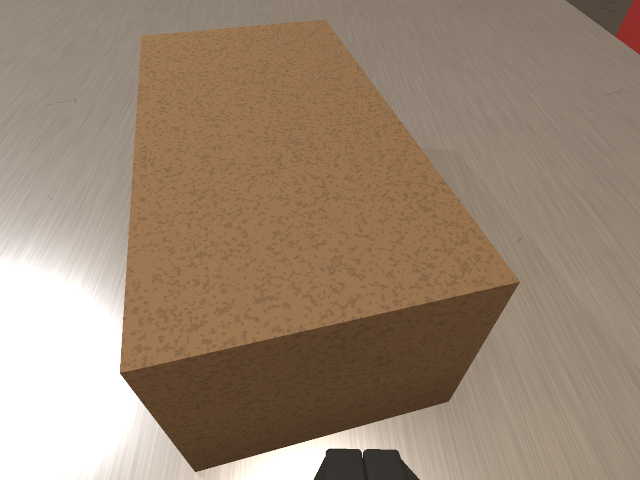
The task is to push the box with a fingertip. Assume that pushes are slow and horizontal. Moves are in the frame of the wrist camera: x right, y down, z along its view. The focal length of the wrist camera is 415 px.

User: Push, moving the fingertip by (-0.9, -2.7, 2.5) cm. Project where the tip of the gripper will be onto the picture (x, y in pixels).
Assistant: (321, 319)

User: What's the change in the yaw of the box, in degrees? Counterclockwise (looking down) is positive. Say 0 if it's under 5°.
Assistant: 0
